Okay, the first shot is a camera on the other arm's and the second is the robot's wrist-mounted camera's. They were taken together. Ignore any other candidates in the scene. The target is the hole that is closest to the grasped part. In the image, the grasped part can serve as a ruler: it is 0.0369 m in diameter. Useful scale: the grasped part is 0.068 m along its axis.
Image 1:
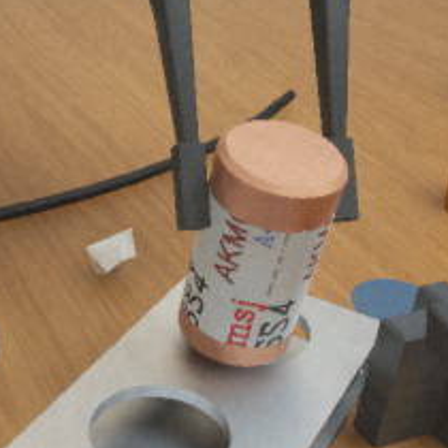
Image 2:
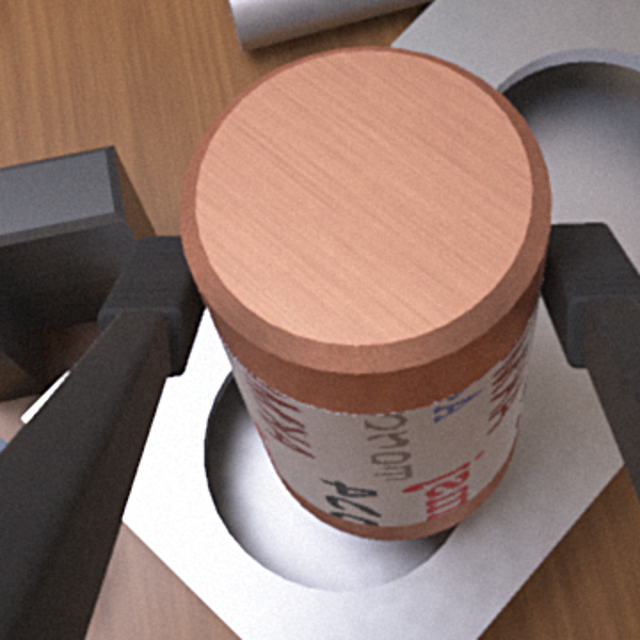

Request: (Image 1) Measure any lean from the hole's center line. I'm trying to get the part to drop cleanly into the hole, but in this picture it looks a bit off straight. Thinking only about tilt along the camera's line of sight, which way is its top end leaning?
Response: Toward the camera
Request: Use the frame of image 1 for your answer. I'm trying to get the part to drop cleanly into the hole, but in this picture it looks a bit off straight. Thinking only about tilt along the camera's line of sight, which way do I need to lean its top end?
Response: Away from the camera
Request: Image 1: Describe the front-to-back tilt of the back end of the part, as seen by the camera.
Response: Leaning toward the camera
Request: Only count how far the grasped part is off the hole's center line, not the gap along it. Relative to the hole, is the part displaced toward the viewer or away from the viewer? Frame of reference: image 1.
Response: Toward the viewer
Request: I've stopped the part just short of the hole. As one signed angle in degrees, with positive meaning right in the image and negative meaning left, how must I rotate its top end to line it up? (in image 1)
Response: -6°
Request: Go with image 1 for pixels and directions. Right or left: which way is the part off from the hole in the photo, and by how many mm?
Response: Left, 5.3 mm
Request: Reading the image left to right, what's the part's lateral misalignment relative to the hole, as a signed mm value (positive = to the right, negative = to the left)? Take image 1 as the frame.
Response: -5.3 mm
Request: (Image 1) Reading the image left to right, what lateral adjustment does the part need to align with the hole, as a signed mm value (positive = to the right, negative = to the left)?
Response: +5.3 mm
